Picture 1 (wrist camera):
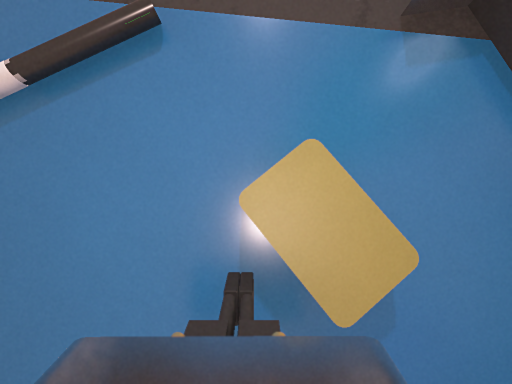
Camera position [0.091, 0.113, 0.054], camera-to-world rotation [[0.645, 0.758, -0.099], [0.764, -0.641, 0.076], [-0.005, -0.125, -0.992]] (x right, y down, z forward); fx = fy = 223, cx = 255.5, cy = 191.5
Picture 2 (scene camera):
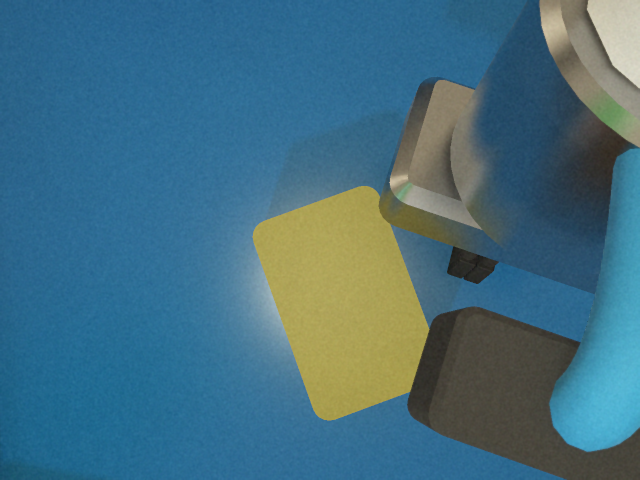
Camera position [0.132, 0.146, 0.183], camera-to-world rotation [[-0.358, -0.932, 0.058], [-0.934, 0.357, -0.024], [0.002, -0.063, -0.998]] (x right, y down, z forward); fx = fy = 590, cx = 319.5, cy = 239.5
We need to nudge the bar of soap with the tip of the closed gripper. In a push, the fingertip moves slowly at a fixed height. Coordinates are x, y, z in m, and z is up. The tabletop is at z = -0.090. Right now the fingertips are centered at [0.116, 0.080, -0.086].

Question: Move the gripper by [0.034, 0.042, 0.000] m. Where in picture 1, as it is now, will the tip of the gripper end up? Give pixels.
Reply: [331, 286]

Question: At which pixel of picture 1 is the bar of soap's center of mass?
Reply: [320, 227]

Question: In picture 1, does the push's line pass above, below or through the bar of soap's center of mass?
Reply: Below it

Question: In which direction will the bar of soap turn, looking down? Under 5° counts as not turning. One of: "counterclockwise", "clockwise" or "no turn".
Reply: counterclockwise
